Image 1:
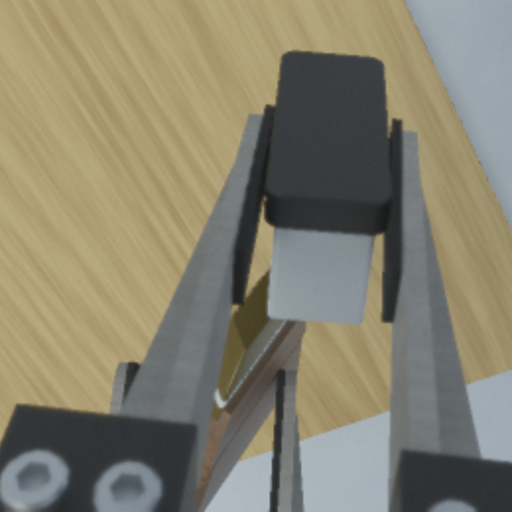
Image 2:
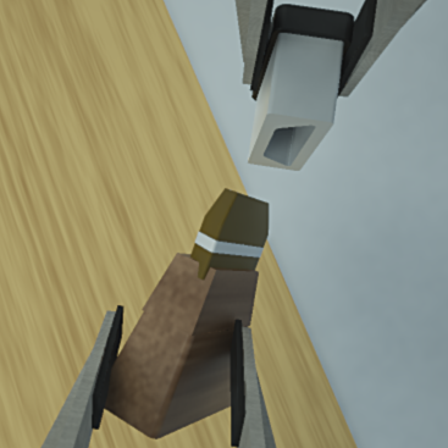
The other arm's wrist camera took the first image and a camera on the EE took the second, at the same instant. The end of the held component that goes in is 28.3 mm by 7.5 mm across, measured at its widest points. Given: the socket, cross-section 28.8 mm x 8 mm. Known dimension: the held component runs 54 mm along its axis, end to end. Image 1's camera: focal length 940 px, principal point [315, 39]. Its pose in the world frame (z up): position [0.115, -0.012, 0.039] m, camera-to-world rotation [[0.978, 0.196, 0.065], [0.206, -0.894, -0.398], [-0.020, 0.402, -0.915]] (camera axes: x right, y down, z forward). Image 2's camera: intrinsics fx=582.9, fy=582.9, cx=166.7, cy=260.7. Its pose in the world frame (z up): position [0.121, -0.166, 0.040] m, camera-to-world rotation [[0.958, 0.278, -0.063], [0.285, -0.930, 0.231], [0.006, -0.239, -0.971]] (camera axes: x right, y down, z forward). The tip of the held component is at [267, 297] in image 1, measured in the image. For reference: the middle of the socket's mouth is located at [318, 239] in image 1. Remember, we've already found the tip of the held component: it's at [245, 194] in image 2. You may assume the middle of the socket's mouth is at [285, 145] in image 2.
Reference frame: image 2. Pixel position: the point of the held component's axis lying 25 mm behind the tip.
[209, 293]
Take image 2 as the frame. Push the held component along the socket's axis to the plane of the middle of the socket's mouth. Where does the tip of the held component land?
[253, 140]
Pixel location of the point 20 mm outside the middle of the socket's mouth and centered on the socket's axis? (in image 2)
[273, 227]
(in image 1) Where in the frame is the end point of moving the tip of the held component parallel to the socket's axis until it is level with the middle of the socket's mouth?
[271, 236]
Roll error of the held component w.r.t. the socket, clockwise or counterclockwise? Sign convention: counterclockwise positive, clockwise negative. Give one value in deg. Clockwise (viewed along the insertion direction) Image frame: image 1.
+27.0
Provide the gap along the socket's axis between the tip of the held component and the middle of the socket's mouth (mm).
13
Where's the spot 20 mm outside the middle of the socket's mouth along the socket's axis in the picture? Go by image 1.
[309, 327]
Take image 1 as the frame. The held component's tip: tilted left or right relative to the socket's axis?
right
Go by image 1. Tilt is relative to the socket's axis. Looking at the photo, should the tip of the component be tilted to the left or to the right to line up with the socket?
To the left.
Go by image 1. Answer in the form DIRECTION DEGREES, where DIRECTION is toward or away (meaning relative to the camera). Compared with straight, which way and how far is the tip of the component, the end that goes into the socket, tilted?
toward 16.1
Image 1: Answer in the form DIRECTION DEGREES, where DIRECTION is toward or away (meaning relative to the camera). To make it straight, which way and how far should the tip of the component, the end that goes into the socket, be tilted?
away 16.1
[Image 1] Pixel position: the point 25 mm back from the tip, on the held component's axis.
[239, 359]
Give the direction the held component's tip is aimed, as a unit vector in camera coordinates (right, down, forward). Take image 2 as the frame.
[0.33, -0.93, -0.15]
